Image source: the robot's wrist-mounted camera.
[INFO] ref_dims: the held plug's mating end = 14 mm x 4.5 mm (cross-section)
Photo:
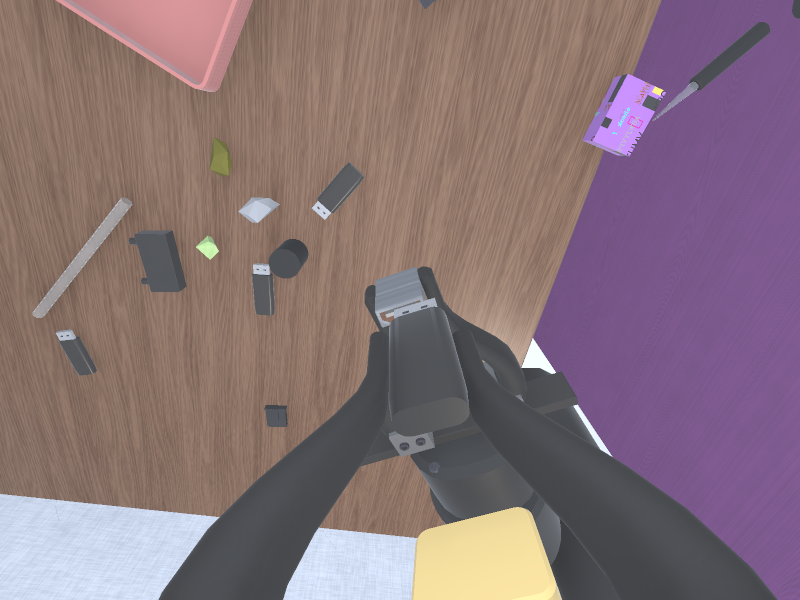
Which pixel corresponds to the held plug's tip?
(416, 309)

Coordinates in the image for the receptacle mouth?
(401, 312)

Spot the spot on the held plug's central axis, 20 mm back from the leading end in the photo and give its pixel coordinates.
(420, 342)

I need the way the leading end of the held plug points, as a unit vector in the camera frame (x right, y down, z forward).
[-0.02, -0.45, 0.89]

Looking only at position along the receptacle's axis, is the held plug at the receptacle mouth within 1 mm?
Yes

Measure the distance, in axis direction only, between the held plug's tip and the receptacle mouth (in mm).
1

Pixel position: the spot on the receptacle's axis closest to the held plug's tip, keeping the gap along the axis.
(401, 313)

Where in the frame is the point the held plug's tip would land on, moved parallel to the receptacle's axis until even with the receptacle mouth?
(415, 308)

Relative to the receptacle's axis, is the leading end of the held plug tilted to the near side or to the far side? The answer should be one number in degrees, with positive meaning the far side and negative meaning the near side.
3

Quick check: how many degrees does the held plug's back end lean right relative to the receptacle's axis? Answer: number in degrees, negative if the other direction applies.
-1

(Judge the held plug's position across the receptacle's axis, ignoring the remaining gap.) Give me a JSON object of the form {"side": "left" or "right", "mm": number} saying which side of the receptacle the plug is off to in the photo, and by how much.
{"side": "right", "mm": 5}

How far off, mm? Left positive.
-5 mm
